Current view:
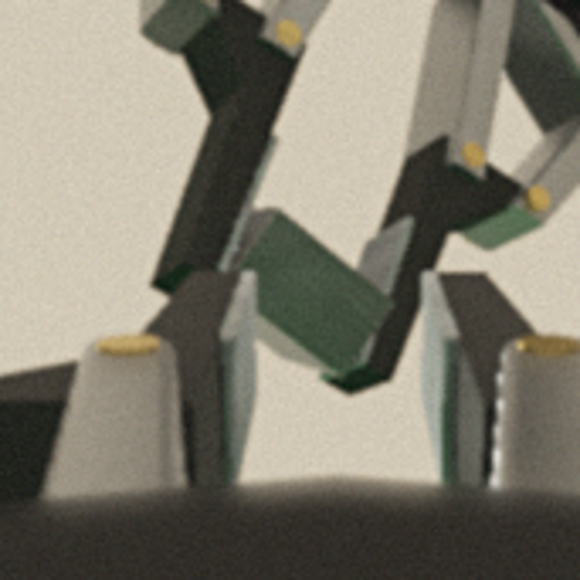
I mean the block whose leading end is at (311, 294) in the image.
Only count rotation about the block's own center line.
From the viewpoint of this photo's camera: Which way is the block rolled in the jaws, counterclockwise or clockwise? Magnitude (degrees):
clockwise, 8.1 degrees

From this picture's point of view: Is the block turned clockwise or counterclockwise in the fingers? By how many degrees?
clockwise, 8.1 degrees

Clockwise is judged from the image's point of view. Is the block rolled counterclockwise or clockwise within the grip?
clockwise

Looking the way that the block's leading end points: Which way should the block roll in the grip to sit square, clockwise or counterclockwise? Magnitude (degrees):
clockwise, 8.1 degrees
